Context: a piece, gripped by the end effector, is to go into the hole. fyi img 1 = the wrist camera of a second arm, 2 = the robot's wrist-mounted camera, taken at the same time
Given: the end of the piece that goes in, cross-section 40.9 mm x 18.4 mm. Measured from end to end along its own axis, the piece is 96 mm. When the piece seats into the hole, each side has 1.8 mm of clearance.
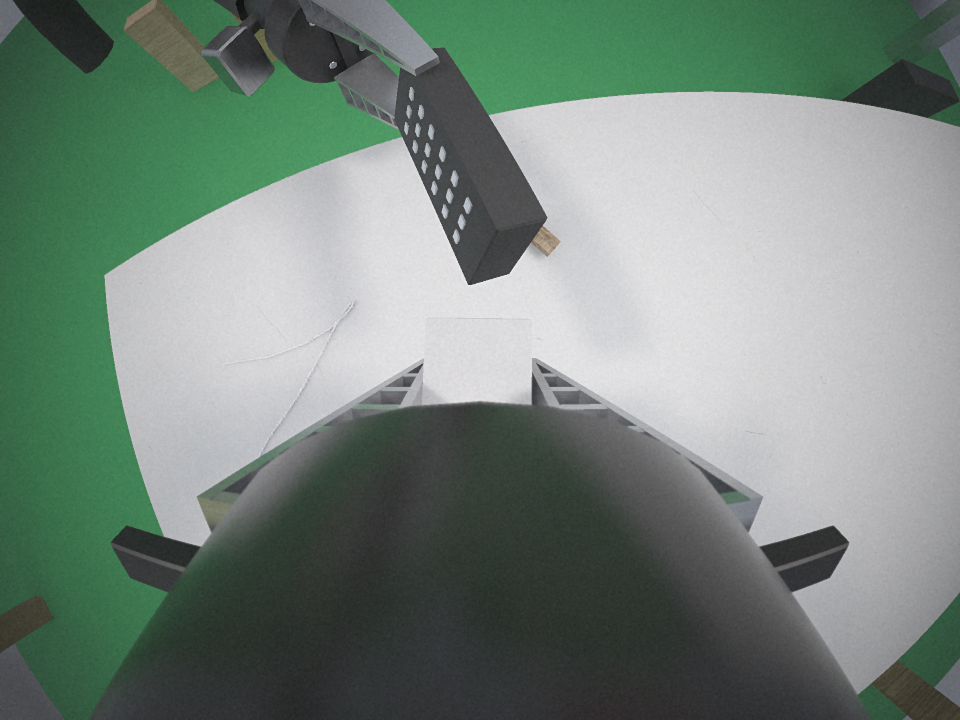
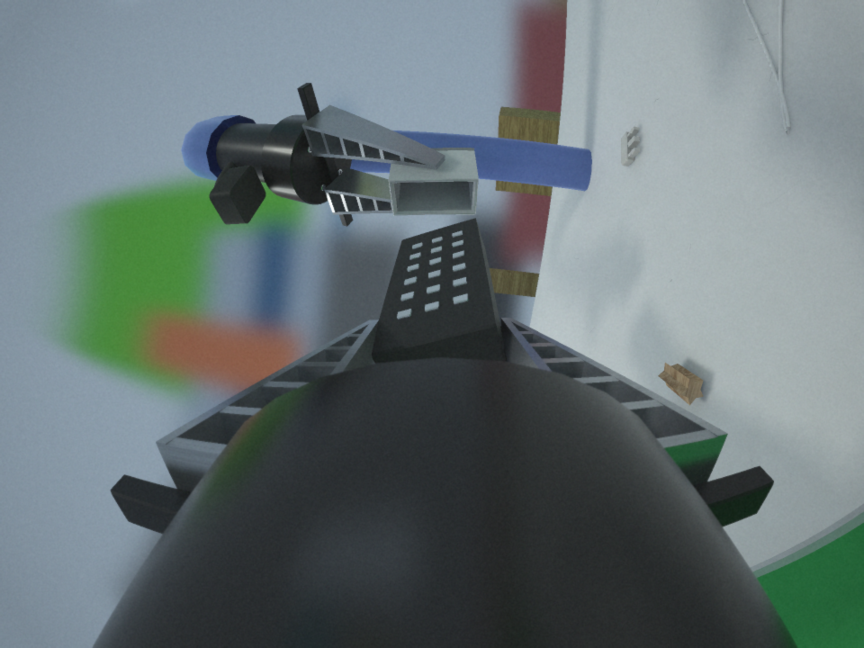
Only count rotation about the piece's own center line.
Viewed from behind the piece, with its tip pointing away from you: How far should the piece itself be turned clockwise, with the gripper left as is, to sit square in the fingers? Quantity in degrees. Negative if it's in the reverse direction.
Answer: 17
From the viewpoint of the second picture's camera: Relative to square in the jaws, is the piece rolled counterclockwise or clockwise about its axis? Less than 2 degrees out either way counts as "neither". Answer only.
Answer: Counterclockwise
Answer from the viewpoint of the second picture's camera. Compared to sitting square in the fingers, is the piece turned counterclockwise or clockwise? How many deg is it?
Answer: Counterclockwise, 17 degrees
